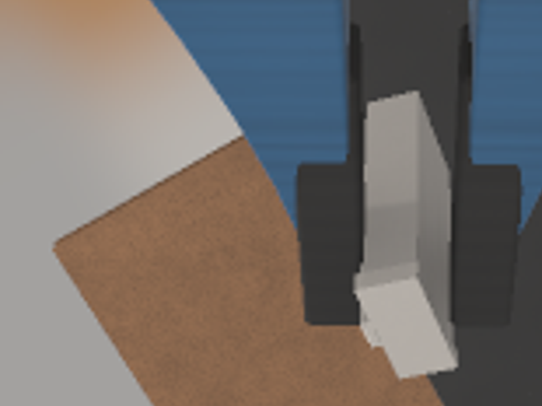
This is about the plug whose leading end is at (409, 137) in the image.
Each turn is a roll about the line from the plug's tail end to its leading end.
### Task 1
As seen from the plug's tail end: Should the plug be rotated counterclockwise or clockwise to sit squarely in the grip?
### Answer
clockwise

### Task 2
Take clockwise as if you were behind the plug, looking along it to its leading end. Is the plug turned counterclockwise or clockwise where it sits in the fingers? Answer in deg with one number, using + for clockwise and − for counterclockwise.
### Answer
-18

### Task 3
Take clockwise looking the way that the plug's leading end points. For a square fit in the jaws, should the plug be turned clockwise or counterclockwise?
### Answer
clockwise

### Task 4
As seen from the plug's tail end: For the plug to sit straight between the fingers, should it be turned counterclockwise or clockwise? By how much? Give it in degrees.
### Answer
clockwise, 18 degrees
